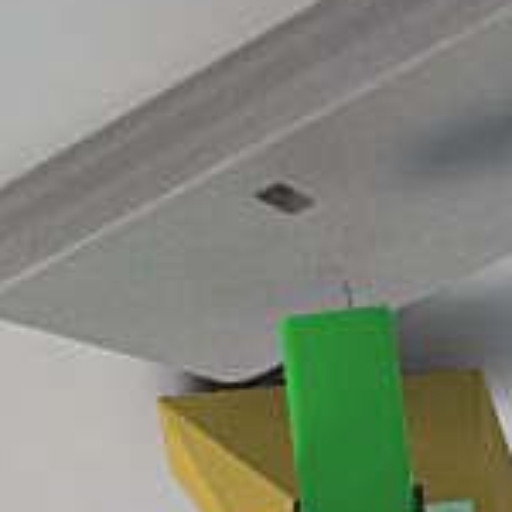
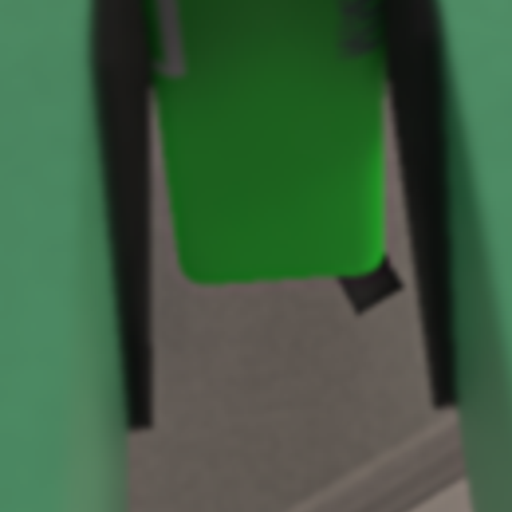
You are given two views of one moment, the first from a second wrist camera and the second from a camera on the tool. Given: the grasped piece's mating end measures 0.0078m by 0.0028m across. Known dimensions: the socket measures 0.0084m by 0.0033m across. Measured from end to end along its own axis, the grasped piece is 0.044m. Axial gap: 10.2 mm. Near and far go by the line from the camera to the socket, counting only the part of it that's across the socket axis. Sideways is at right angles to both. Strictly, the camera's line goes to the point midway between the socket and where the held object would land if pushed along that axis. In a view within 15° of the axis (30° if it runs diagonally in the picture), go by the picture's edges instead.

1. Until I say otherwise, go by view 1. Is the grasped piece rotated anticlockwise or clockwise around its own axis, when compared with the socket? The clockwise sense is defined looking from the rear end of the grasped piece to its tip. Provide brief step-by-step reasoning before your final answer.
Across its tip, its midline runs from (319, 279) to (346, 276)
Matched to the socket, that would run from (321, 281) to (345, 274)
So it's rolled about 23° clockwise
Answer: clockwise
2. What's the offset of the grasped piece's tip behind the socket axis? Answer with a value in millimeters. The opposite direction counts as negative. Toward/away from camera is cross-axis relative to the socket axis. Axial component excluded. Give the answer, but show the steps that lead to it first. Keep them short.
View 1: tip at (333, 277), socket at (285, 199)
View 2: tip at (277, 204), socket at (348, 243)
Let g be the gap along the axis, d the offset away from view 1's camera, and s the offset to the right in view 1
s ≈ 2.4 mm
In view 1 it looks 8.9 mm out along the axis: 0.91 g + 0.41 d = 8.9
In view 2 it looks 3.7 mm out along the axis: 0.37 g + 0.87 d + 0.33 s = 3.7
Solving: g = 10.2 mm, d = -1.0 mm
Answer: -1.0
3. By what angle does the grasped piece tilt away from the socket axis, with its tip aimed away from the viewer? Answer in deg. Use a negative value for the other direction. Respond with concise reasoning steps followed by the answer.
If it were straight, the grasped piece would be seen about 69° from end-on
It's seen about 73° from end-on
Its rear end leans 73 - 69 = 4° away from the viewer, so its tip points toward the viewer
Answer: -4
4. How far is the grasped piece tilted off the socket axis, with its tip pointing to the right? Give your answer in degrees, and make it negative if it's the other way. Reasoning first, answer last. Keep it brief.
Tip at (333, 277)
20 mm back along its center line: (355, 467)
If it were straight, that would be at (387, 457)
The difference has a component of 33.8 px to the left
At about 9.75 px/mm, that's 33.8 / 9.75 = 3.5 mm
Its rear end leans asin(3.5 / 20) = 10° that way, so its tip points to the right
Answer: 10
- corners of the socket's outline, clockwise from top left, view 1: (252, 196), (278, 181), (317, 202), (291, 215)
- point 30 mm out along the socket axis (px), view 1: (365, 465)
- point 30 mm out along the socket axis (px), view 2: (244, 41)
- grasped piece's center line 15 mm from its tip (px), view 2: (268, 79)
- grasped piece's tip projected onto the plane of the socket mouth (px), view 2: (311, 264)
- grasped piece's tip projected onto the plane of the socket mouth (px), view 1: (305, 188)
